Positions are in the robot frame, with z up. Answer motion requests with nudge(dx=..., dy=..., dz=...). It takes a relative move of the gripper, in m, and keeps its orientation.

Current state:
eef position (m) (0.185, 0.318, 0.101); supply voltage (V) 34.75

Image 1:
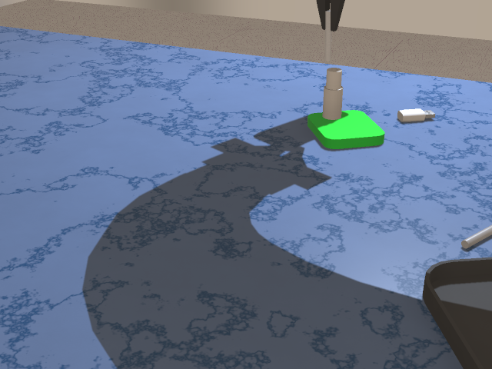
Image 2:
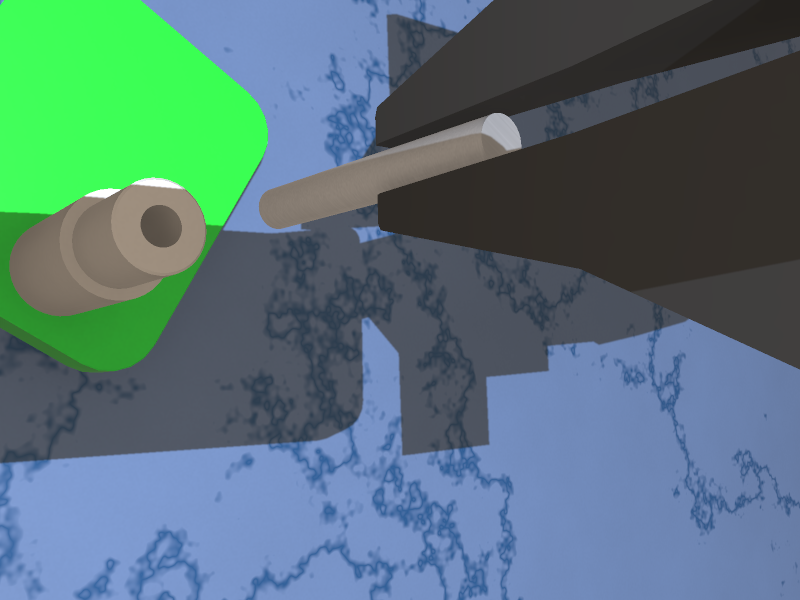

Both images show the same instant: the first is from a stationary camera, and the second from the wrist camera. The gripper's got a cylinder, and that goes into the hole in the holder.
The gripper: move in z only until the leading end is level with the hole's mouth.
nudge(dx=0.000, dy=0.000, dz=-0.013)
